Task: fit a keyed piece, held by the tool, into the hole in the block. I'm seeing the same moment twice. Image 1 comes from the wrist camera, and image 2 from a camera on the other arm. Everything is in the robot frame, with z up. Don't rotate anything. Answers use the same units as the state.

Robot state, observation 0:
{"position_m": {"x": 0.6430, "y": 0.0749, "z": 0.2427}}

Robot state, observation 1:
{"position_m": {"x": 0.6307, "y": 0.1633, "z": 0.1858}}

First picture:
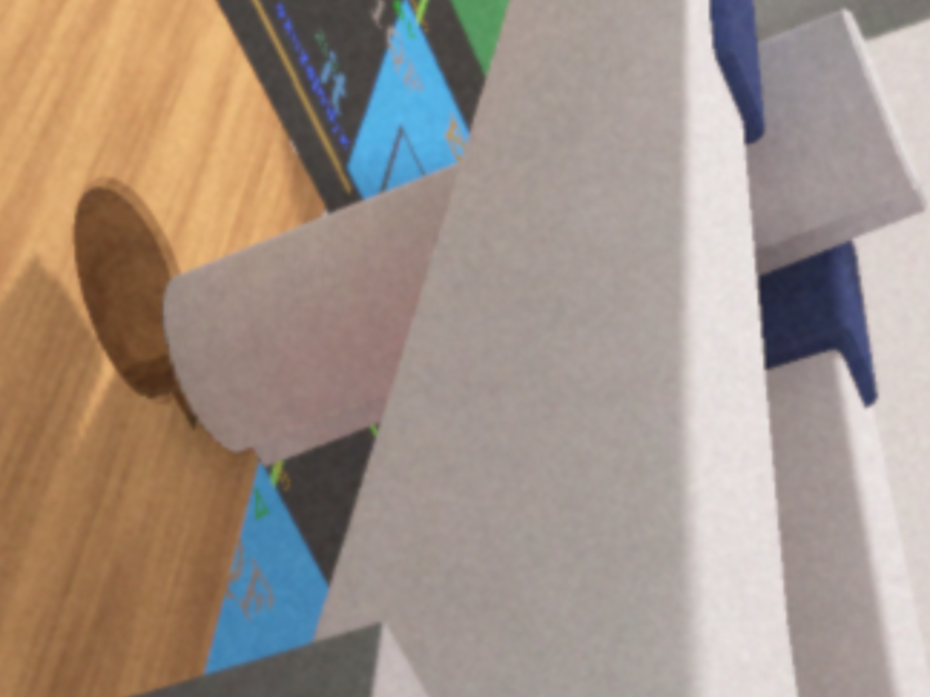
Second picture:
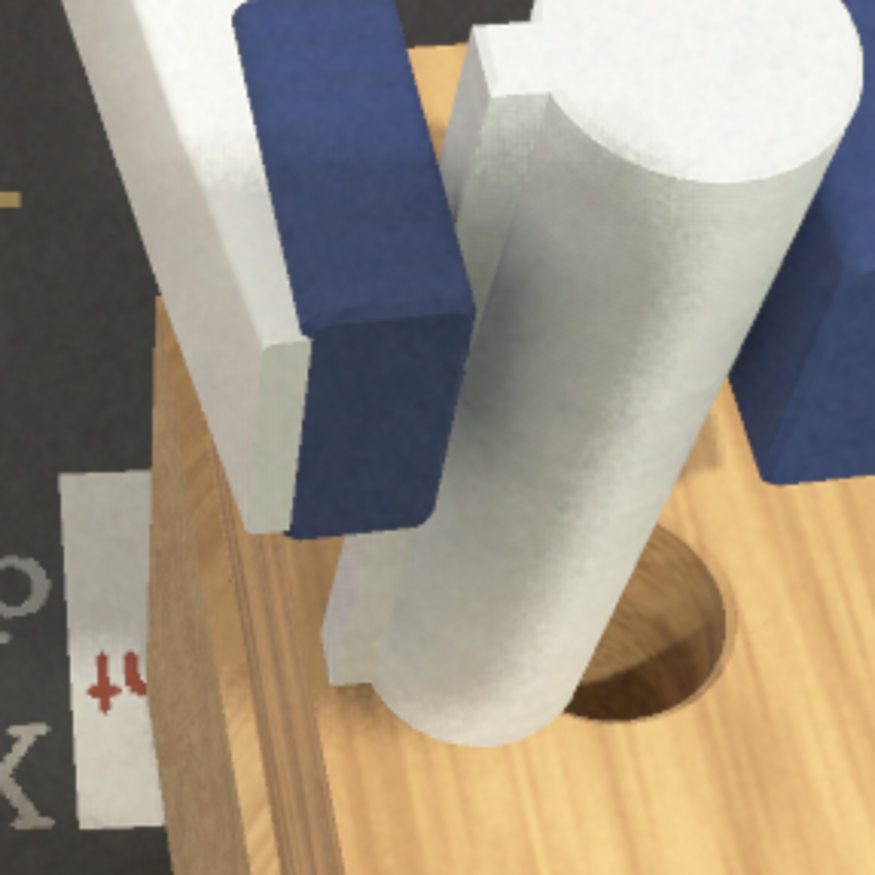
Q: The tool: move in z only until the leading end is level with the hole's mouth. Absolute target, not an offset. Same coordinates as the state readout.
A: {"x": 0.6307, "y": 0.1633, "z": 0.1851}
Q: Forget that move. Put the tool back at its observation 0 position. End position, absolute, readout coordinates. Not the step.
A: {"x": 0.6430, "y": 0.0749, "z": 0.2427}
